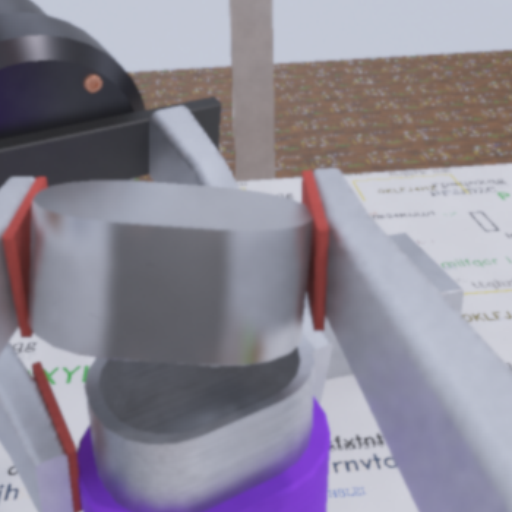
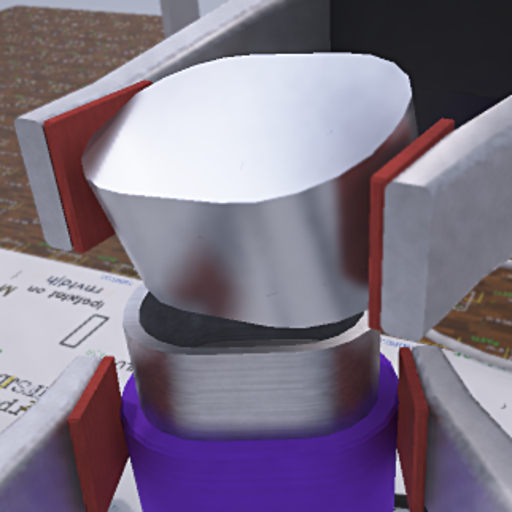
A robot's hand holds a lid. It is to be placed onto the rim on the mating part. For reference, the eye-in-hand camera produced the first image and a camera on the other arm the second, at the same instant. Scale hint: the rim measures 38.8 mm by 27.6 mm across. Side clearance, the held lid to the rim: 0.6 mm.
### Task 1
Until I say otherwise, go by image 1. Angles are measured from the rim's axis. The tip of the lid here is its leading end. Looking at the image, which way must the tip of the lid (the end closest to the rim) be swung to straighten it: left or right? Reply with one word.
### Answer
right
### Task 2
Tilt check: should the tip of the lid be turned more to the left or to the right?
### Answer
right
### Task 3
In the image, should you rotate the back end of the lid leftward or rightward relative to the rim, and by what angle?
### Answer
Leftward, 7.0°
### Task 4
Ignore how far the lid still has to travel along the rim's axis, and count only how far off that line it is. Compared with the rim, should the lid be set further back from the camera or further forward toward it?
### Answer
Further back
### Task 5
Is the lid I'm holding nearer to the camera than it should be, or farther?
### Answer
It's nearer than it should be.
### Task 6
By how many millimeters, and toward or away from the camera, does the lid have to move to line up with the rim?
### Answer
1 mm away from the camera.
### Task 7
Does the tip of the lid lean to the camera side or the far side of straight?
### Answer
It leans to the camera side, by 15.3°.
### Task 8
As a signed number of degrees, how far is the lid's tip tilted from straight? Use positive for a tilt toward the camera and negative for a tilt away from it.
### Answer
+15.3°
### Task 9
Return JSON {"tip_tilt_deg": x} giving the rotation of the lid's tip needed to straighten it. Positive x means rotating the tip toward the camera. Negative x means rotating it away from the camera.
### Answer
{"tip_tilt_deg": -15.3}
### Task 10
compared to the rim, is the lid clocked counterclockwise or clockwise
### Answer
clockwise
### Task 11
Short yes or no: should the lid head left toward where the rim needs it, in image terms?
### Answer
No
